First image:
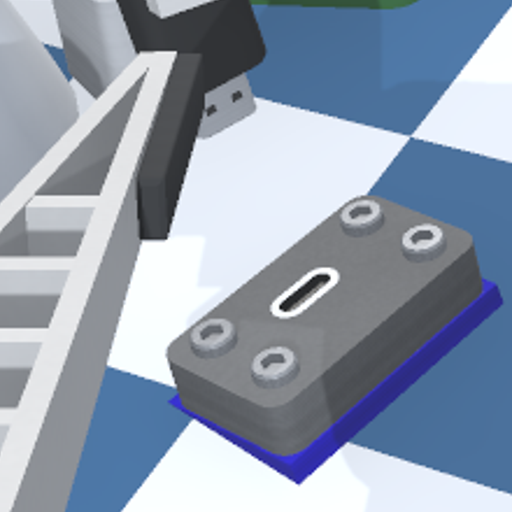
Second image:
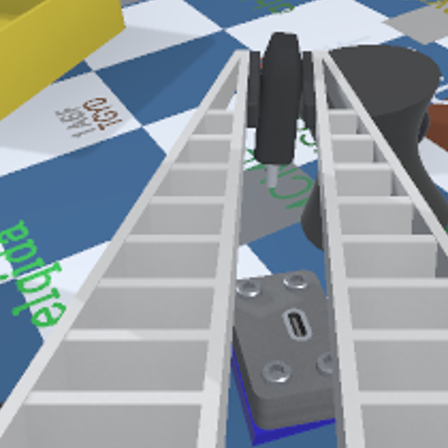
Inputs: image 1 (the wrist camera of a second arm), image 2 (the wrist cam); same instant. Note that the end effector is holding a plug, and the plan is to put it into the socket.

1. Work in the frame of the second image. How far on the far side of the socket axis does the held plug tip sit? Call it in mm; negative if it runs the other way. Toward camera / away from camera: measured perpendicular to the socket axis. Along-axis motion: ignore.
6.1
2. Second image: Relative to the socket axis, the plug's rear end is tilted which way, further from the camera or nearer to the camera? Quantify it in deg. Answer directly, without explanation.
Further, 1°
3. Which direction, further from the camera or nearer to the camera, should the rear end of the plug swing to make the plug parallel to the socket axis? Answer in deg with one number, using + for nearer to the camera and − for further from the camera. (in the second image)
1
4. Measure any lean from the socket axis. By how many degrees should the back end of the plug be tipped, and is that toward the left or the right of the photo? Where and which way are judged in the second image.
5°, toward the left.
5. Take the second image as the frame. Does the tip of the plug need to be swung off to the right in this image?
Yes.
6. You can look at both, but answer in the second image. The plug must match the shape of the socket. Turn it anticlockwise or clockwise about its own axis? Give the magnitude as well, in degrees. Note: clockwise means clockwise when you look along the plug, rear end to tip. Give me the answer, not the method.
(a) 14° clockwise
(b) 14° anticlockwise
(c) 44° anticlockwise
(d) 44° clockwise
b
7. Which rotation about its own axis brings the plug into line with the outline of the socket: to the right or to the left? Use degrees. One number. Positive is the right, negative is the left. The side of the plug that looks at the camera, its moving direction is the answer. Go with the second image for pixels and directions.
14
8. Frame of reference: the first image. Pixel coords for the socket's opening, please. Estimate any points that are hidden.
[305, 292]
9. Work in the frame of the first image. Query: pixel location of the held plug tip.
[227, 123]
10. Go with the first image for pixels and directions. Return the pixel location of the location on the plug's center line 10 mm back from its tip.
[202, 53]
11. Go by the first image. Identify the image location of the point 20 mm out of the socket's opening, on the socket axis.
[270, 170]
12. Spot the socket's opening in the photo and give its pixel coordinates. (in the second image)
[297, 324]
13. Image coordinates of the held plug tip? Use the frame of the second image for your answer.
[270, 179]
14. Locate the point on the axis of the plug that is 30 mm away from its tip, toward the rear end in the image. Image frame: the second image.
[283, 49]
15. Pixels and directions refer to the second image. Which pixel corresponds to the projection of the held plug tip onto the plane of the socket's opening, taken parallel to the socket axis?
[271, 306]
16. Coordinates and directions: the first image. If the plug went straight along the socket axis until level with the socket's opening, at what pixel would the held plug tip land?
[288, 334]
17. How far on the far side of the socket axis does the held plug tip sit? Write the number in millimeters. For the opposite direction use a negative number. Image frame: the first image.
-7.6
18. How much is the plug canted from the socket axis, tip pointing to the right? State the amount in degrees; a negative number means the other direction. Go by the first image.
3
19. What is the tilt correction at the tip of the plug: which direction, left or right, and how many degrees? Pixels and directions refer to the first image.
Left, 3°
